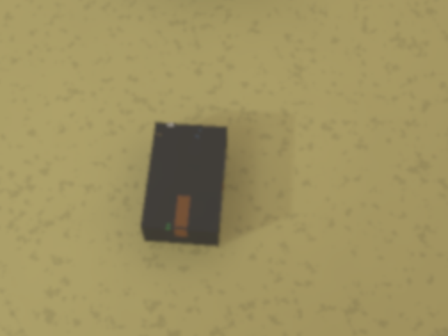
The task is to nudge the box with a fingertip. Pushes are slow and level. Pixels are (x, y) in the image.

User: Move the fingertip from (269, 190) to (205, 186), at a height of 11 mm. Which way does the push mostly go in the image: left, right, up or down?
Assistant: left

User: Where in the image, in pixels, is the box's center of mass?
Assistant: (186, 183)

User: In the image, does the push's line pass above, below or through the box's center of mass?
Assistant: Through it

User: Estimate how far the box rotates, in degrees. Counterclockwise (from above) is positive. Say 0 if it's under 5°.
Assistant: 0
